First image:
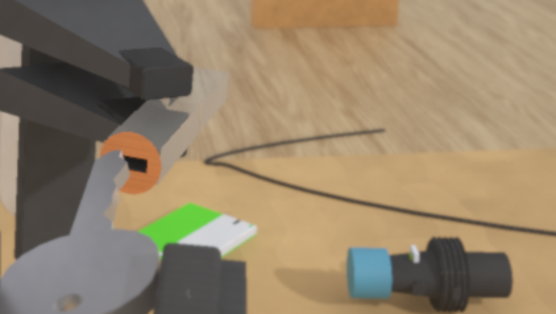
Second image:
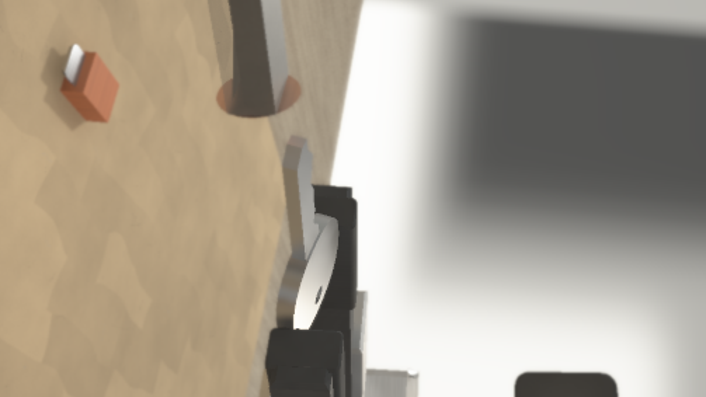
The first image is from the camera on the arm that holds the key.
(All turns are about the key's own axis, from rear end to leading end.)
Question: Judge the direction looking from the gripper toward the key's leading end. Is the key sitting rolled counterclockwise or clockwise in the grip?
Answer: Counterclockwise

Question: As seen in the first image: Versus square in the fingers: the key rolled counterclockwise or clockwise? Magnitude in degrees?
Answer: 15 degrees counterclockwise

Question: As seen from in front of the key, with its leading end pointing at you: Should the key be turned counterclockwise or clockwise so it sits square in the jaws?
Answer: Counterclockwise
